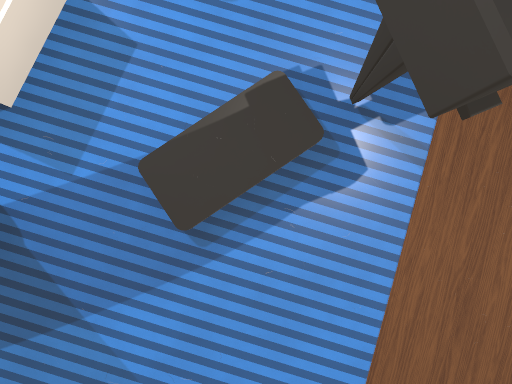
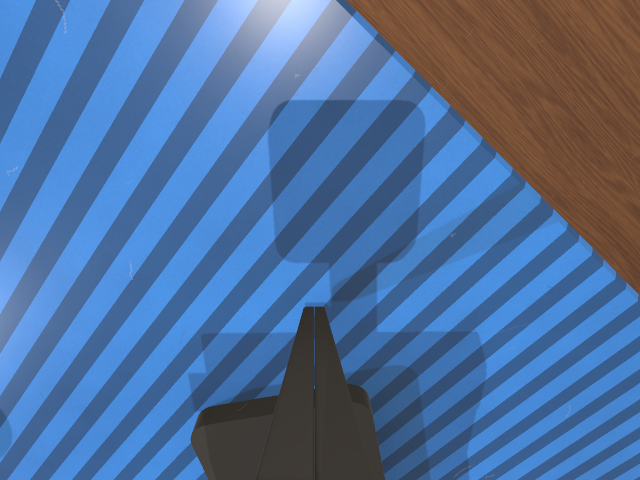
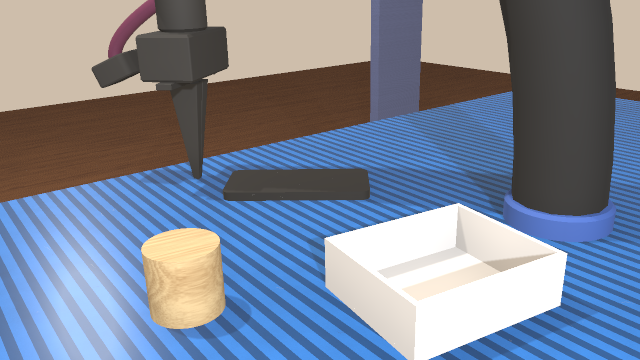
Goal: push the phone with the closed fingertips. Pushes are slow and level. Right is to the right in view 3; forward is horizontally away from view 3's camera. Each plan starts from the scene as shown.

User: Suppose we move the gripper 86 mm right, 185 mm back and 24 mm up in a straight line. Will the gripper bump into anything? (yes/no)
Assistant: no

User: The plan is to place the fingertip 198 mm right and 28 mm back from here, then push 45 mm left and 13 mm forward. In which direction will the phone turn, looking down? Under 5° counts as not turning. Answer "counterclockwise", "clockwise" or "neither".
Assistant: counterclockwise

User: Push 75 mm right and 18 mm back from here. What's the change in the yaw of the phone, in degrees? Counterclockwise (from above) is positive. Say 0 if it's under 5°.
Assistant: 0

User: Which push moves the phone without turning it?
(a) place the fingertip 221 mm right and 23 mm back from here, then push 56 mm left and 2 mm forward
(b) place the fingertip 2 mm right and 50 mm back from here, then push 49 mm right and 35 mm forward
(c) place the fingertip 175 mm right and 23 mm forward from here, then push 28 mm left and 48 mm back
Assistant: (a)

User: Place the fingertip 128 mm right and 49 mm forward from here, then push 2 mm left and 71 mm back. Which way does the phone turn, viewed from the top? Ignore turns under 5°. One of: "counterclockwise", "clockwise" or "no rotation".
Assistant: clockwise
